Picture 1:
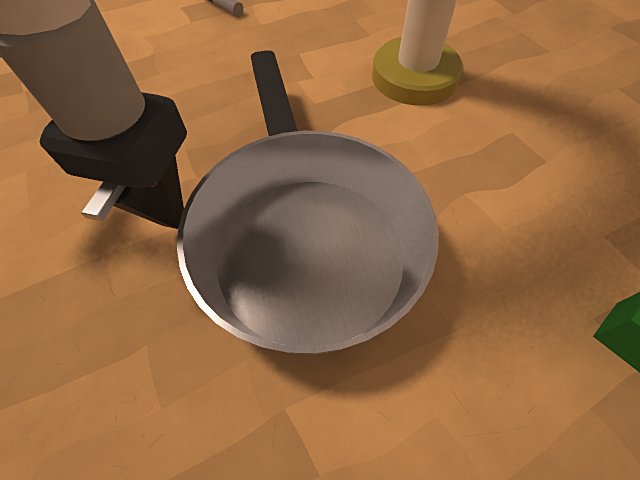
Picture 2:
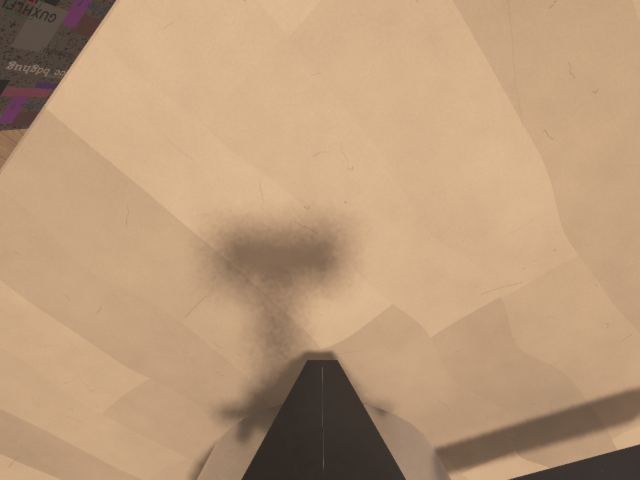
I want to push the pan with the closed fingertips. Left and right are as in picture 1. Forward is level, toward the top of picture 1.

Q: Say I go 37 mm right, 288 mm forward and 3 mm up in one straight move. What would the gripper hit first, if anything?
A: Nothing
